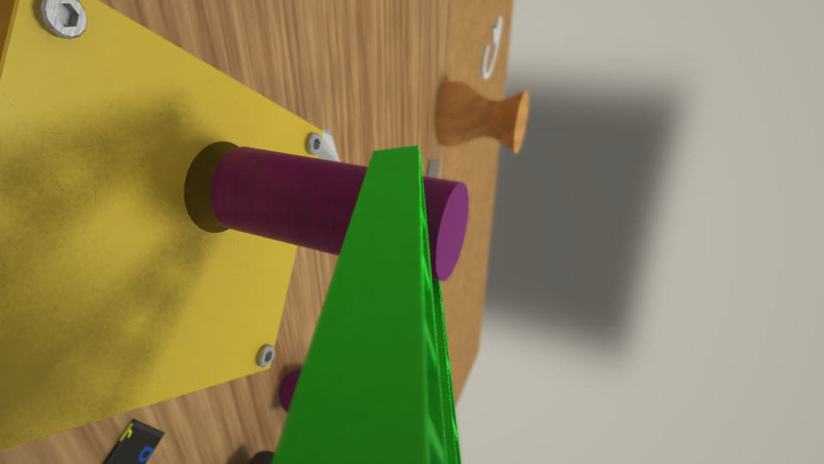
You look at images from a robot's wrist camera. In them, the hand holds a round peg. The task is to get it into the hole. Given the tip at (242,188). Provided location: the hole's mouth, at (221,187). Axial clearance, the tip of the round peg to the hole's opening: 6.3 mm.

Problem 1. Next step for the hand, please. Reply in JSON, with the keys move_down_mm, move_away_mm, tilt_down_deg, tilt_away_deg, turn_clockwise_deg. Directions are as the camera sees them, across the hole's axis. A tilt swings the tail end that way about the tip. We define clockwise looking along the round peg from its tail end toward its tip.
{"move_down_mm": 0.8, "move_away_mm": 0.3, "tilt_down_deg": 0, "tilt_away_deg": 0, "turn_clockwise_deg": 0}
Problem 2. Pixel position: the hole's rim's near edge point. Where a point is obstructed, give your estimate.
(185,180)
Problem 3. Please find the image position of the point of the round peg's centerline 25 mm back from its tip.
(334,207)
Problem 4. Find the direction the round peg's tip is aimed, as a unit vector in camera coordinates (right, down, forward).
[-0.92, -0.19, 0.34]
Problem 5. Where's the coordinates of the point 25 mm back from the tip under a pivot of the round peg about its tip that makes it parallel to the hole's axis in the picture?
(334,208)
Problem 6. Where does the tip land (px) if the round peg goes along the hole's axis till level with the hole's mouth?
(221,184)
